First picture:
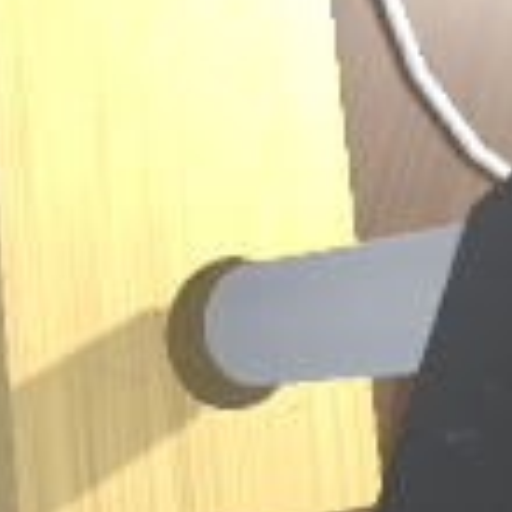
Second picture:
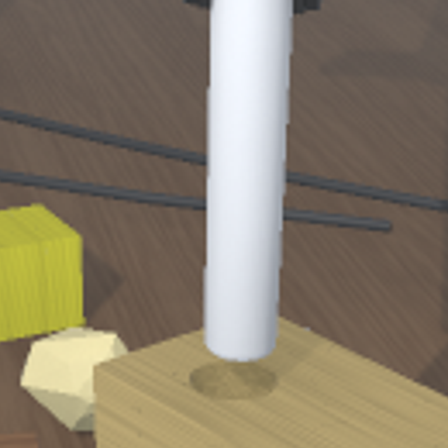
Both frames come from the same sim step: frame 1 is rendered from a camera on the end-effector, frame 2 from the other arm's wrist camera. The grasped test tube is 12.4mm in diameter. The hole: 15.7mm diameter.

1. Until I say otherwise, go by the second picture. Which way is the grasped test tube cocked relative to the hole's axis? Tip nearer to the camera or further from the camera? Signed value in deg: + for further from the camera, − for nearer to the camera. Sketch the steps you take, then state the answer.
Tip at [240, 347]
50 mm back along its center line: [250, 48]
If it were straight, that would be at [247, 48]
The difference has a component of 0.0 px further from the camera
At about 1.72 px/mm, that's 0.0 / 1.72 = 0.0 mm
Its tail end leans asin(0.0 / 50) = 0° that way
=> 0
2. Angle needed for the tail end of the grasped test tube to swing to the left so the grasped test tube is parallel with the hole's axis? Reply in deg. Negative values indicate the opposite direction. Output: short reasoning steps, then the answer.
Tip at [240, 347]
50 mm back along its center line: [250, 48]
If it were straight, that would be at [247, 48]
The difference has a component of 3.3 px to the right
At about 6.51 px/mm, that's 3.3 / 6.51 = 0.5 mm
Its tail end leans asin(0.5 / 50) = 1° that way, so its tip points to the left
=> 1
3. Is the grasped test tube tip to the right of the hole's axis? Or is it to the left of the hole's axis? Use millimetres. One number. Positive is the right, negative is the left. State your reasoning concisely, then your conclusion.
Tip at [240, 347], hole at [233, 380]
Gap along the axis ≈ 6.3 mm
Pushed straight in, it lands at [239, 380]
Its miss has a component of 6.0 px to the right
Scale that way ≈ 5.73 px/mm
Offset = 6.0 / 5.73 = 1.0 mm
=> 1.0
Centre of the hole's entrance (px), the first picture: [234, 332]
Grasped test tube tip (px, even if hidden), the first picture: [254, 323]
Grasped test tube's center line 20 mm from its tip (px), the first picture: [348, 311]
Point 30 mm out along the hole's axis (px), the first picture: [377, 316]
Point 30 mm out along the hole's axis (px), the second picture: [236, 213]
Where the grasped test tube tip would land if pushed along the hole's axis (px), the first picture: [227, 327]
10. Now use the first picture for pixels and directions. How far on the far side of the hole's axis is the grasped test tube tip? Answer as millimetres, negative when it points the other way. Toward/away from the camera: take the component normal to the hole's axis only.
-0.8
